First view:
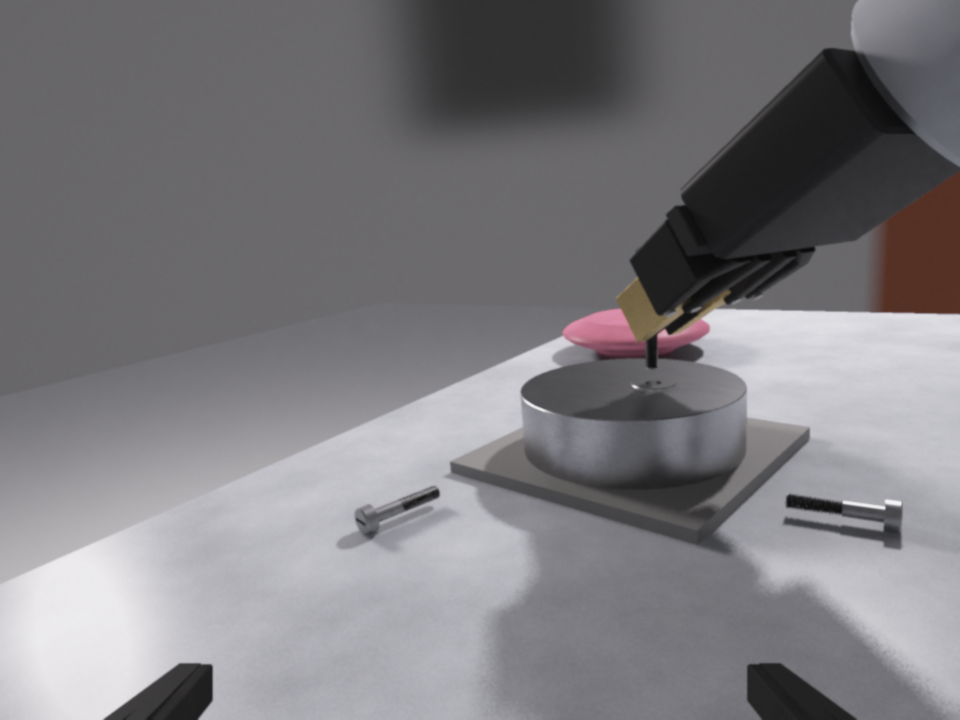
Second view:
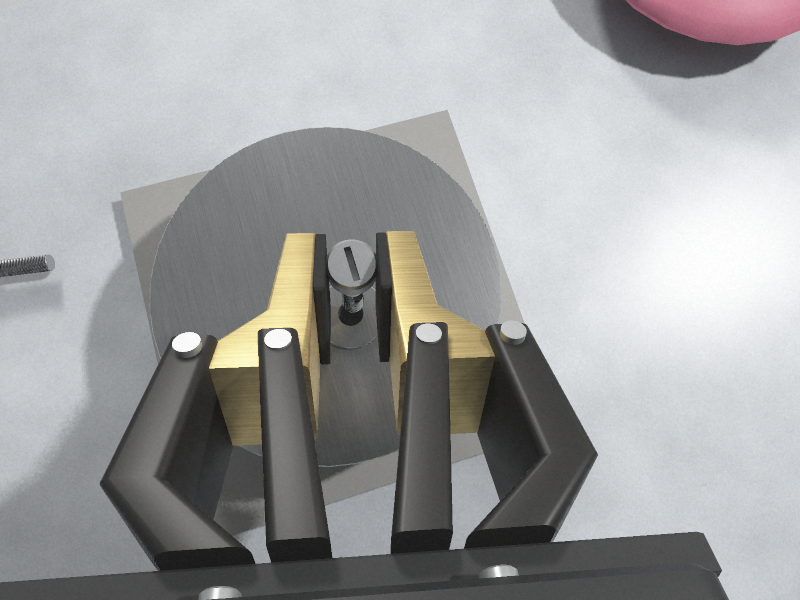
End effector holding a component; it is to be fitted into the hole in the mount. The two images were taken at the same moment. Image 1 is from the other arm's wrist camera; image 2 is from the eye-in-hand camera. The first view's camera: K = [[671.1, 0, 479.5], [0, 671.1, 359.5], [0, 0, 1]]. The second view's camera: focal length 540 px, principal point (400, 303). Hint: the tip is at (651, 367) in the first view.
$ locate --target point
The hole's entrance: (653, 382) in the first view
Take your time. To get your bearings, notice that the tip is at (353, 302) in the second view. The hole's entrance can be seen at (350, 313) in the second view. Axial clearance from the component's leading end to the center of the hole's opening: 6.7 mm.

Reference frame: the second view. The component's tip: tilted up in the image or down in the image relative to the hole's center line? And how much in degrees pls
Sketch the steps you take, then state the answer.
Tip at (353, 302)
30 mm back along its center line: (352, 273)
If it were straight, that would be at (348, 273)
The difference has a component of 0.5 px up in the image
At about 4.24 px/mm, that's 0.5 / 4.24 = 0.1 mm
Its upper end leans asin(0.1 / 30) = 0° that way
So: 0 deg
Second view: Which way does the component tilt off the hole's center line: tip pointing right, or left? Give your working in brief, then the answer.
Tip at (353, 302)
30 mm back along its center line: (352, 273)
If it were straight, that would be at (348, 273)
The difference has a component of 3.5 px right
At about 4.42 px/mm, that's 3.5 / 4.42 = 0.8 mm
Its upper end leans asin(0.8 / 30) = 2° that way, so its tip points left
So: Left
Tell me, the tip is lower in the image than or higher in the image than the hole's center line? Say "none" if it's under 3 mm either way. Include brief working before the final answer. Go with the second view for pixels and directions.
Tip at (353, 302), hole at (350, 313)
Gap along the axis ≈ 6.7 mm
Pushed straight in, it lands at (353, 307)
Its miss has a component of 5.9 px up in the image
Scale that way ≈ 3.34 px/mm
Offset = 5.9 / 3.34 = 1.8 mm
So: none
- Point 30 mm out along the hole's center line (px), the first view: (651, 319)
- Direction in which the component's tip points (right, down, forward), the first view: [0.06, 0.97, 0.21]
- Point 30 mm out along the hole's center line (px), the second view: (345, 288)
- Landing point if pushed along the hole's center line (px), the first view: (652, 381)
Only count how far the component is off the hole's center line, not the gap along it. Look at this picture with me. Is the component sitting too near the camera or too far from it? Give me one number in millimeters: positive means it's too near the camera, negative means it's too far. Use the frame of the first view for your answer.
-1.9 mm
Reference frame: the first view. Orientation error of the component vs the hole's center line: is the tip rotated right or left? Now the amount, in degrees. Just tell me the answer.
1 deg left
